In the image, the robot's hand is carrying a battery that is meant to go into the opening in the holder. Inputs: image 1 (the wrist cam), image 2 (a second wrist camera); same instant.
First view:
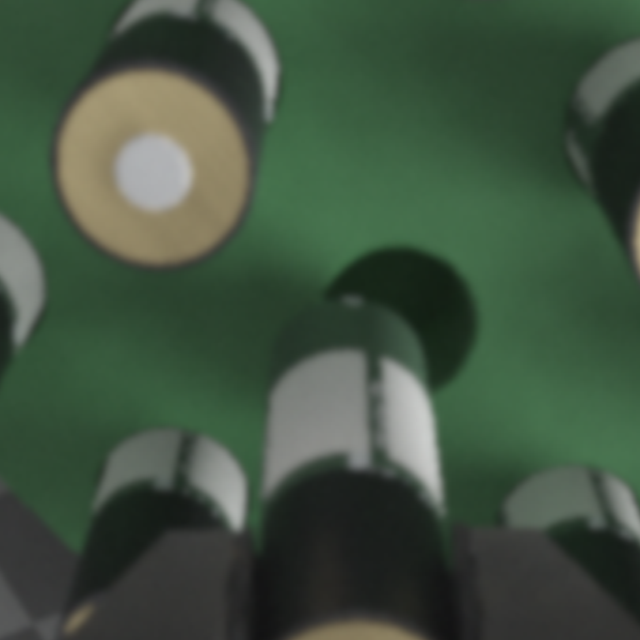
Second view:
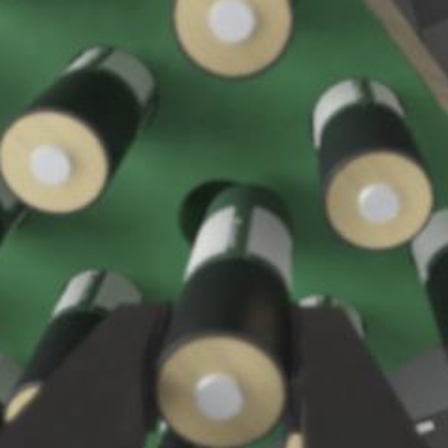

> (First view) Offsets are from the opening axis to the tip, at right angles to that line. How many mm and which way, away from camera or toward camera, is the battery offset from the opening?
2.8 mm away from the camera.
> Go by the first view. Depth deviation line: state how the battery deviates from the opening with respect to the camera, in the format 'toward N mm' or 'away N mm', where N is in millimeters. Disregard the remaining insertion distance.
away 2.8 mm
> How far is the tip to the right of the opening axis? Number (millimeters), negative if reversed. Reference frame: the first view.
-7.2
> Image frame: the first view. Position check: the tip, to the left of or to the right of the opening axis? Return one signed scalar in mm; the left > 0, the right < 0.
7.2
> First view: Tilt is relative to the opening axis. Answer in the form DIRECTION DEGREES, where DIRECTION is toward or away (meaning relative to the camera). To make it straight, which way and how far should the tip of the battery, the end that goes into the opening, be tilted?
away 5
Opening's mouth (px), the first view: (396, 325)
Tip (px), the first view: (345, 369)
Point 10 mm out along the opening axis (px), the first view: (398, 352)
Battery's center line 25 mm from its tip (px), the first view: (348, 464)
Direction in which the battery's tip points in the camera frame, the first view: [-0.02, -0.61, 0.79]
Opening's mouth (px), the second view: (223, 220)
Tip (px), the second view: (249, 224)
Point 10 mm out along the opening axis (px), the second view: (219, 239)
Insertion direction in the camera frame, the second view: [0.01, -0.38, 0.92]
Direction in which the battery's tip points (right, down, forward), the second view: [0.02, -0.30, 0.95]
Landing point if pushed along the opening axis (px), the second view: (251, 210)
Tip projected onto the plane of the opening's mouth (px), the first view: (345, 347)
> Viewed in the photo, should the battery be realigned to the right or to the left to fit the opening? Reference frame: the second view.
Left
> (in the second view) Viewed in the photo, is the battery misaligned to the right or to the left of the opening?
Right
